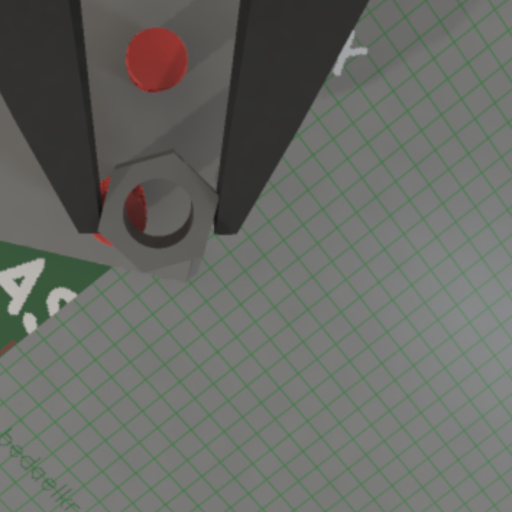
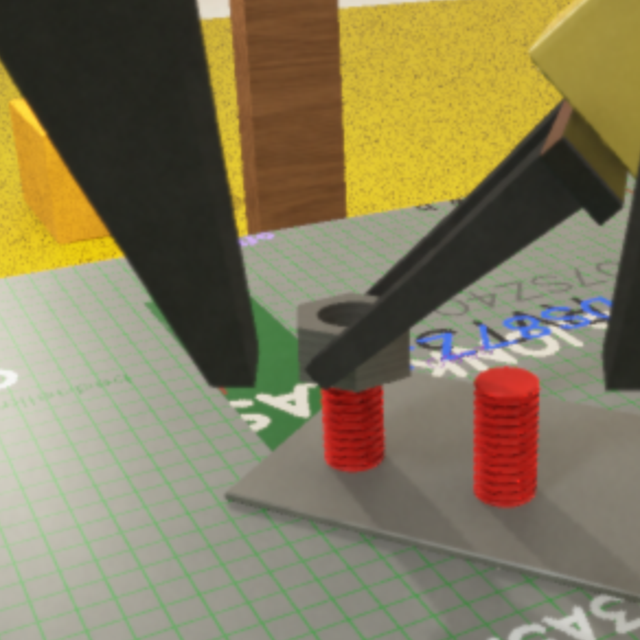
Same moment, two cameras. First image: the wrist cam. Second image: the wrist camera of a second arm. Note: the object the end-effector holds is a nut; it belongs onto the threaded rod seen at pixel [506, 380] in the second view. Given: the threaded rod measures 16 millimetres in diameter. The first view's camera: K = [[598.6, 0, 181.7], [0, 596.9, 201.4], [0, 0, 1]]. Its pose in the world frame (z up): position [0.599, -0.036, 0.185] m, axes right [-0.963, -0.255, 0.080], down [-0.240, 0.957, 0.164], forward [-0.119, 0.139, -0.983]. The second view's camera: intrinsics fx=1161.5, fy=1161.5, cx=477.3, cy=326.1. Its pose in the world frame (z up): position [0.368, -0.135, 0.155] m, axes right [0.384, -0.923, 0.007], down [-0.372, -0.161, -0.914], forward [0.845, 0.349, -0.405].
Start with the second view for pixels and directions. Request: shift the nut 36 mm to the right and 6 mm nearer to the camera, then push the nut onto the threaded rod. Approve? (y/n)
No. Tilt the nut's top 2 degrees nearer to the camera, pivoting on its bottom. Then make that move, and slide it straight on.
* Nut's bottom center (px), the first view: (158, 204)
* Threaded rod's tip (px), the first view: (157, 58)
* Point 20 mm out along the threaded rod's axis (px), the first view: (160, 52)
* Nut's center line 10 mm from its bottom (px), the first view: (158, 211)
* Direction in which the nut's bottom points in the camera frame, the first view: [-0.04, -0.16, 0.99]
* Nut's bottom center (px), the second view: (354, 367)
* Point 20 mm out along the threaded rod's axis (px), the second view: (508, 301)
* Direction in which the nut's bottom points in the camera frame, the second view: [-0.02, 0.93, 0.37]
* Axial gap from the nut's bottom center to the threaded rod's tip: 1 mm
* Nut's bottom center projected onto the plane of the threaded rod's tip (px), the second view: (354, 370)
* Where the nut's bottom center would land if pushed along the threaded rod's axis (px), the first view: (158, 203)
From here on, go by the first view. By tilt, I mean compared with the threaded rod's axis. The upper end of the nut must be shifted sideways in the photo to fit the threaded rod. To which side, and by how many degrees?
Right, 2°
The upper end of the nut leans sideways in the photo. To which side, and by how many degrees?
Left, 2°
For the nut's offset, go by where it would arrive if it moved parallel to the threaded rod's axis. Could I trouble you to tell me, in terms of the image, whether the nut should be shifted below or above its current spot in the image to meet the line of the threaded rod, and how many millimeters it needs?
Above, 37 mm
